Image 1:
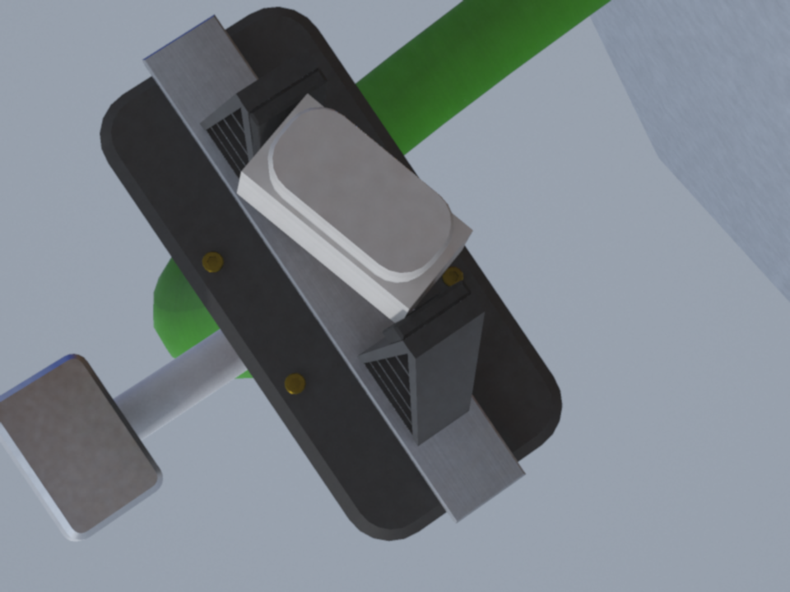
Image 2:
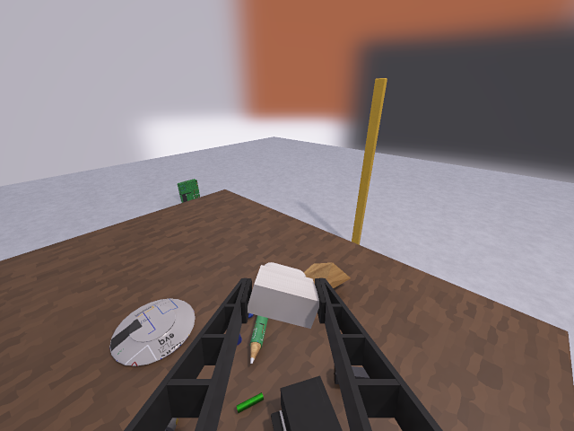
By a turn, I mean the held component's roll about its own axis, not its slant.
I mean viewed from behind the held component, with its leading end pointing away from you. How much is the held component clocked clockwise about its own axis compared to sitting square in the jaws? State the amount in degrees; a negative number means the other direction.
17

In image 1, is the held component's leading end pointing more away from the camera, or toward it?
toward
